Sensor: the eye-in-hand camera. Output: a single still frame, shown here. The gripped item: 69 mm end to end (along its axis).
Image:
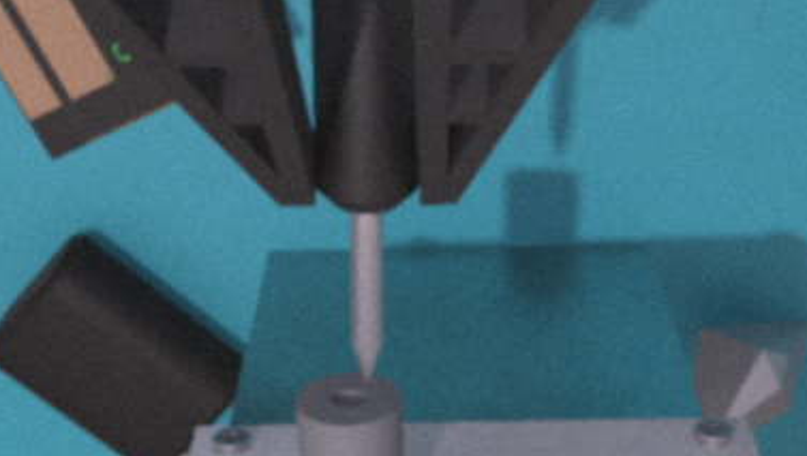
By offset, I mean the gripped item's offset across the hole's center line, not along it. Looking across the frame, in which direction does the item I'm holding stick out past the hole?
To the right.
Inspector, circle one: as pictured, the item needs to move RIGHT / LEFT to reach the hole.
Left
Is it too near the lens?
Yes
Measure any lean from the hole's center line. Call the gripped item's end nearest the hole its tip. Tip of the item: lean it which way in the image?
Right
